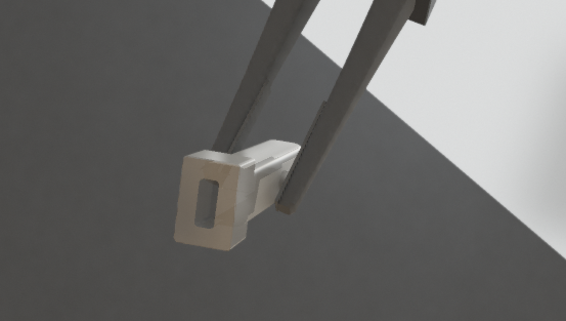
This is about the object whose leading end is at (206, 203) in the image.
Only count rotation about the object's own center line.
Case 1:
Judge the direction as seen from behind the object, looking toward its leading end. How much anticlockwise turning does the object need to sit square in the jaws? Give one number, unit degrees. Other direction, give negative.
13
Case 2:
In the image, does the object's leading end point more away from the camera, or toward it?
toward
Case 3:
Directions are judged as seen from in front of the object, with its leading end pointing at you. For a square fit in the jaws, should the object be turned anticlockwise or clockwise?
clockwise
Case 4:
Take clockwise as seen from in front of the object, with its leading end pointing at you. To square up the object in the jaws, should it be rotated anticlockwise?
no
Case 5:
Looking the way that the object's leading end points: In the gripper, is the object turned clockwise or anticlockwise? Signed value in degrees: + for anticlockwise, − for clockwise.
-13
